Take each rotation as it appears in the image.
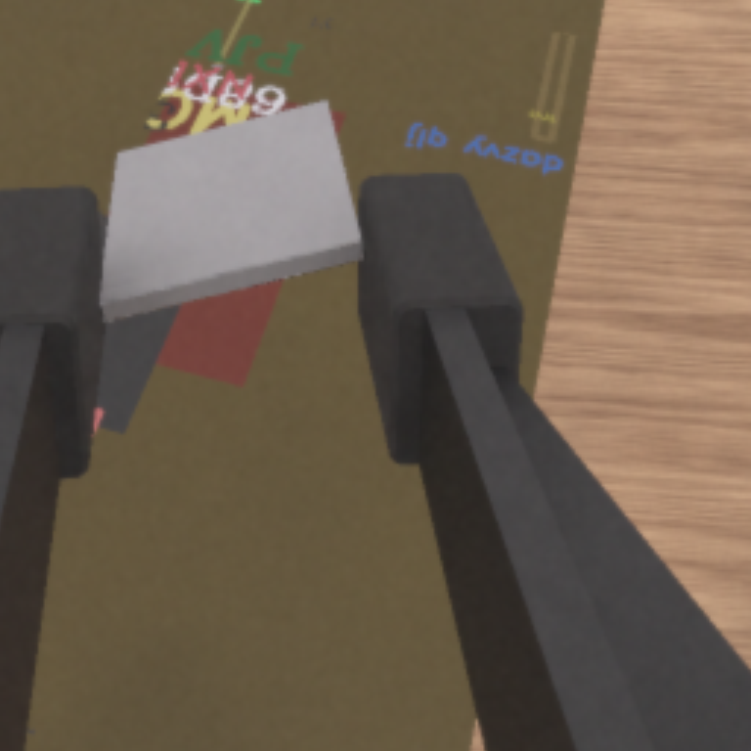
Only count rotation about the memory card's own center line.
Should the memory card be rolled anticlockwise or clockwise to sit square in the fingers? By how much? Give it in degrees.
clockwise, 13°
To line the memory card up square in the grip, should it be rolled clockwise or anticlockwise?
clockwise
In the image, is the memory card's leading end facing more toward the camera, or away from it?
away
